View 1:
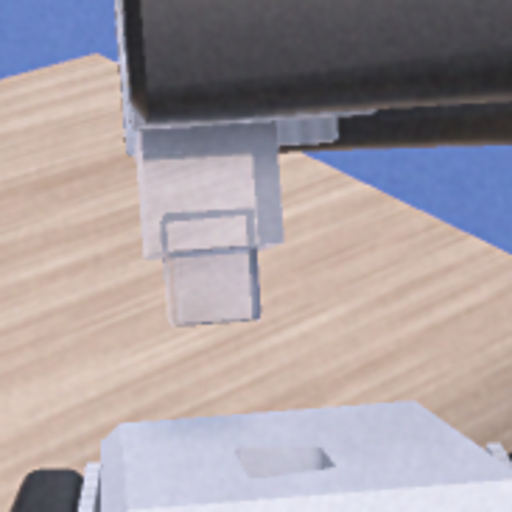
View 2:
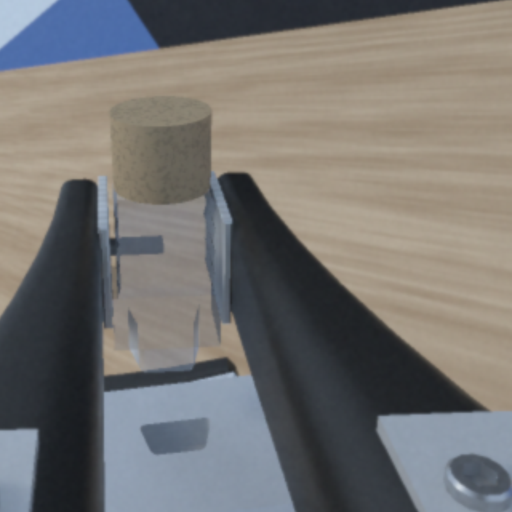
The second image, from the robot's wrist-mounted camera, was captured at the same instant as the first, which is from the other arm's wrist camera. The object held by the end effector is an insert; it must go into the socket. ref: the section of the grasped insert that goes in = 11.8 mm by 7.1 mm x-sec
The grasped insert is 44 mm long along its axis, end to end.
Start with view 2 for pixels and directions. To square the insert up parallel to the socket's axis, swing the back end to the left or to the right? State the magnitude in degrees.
5 deg left
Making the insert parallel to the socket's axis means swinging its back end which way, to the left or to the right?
left
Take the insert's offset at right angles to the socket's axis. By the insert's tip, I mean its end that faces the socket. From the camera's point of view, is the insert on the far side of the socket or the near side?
The far side
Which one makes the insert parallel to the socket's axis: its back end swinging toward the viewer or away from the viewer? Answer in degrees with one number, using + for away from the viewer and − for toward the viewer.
0
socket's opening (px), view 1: (284, 459)
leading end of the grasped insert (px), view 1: (213, 322)
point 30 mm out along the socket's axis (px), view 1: (263, 88)
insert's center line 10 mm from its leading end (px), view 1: (204, 198)
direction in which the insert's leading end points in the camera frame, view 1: [0.08, 0.99, 0.07]
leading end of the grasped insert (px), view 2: (165, 358)
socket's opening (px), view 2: (176, 436)
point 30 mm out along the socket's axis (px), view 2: (155, 280)
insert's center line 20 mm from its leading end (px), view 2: (163, 252)
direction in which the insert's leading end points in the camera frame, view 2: [0.05, 0.93, 0.35]
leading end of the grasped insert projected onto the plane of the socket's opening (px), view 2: (173, 415)
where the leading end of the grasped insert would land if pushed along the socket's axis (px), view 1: (222, 464)
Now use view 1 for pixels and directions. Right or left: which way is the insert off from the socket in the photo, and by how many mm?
Left, 5.1 mm
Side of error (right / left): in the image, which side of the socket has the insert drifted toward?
Left
